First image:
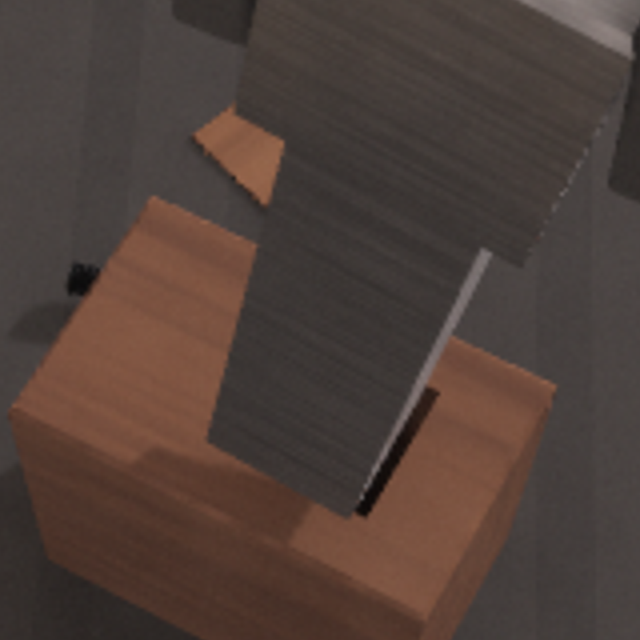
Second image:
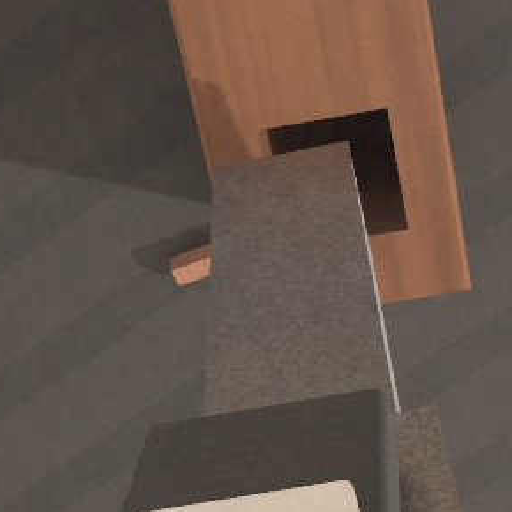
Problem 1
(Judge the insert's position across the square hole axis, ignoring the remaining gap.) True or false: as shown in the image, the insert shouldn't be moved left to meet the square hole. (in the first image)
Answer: True

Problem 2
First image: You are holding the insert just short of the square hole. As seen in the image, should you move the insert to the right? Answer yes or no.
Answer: Yes

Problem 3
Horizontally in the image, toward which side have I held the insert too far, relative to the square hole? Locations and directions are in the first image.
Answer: The left.

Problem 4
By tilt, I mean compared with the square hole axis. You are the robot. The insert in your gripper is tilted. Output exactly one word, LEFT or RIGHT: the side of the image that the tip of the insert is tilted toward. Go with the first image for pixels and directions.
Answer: LEFT

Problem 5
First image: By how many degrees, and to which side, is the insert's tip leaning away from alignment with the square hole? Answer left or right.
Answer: 8.0 degrees, left

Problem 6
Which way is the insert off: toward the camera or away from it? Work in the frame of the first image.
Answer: Toward the camera, 5.9 mm.
